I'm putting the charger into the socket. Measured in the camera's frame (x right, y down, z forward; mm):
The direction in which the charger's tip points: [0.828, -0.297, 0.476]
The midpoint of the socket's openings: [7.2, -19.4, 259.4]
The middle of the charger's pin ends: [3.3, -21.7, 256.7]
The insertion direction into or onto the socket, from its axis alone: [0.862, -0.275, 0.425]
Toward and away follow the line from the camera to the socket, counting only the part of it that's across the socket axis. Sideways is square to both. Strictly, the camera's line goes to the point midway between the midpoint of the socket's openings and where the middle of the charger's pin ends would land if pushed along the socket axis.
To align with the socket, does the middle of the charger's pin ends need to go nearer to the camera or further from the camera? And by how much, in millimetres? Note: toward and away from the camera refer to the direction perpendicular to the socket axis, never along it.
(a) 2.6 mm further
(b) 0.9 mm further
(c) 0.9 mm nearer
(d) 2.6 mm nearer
b
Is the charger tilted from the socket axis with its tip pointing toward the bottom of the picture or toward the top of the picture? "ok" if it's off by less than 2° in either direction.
ok
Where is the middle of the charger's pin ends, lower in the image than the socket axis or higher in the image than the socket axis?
Higher
